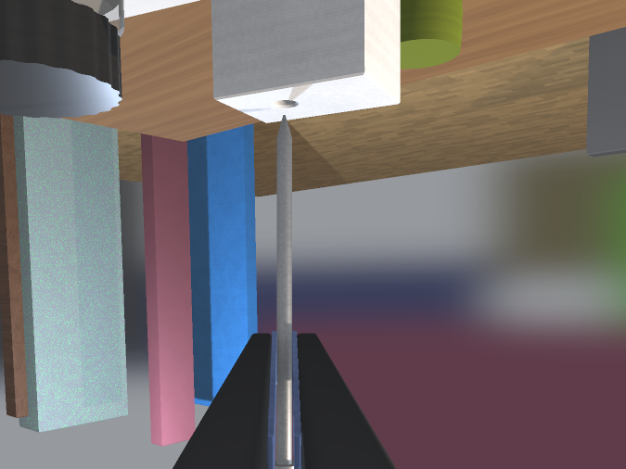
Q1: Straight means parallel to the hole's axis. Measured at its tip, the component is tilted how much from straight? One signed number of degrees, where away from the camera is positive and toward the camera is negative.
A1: +5.4°

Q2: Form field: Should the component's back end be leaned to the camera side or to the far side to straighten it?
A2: The back end should be leaned 5.4° to the far side.

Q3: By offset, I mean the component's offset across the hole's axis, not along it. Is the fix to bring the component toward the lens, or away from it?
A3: Toward the lens, 2.3 mm.

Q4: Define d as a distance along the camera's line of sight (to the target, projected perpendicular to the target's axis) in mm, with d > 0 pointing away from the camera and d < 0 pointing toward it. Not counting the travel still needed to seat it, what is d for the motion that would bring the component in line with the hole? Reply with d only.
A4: -2.3

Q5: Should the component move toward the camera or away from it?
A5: toward
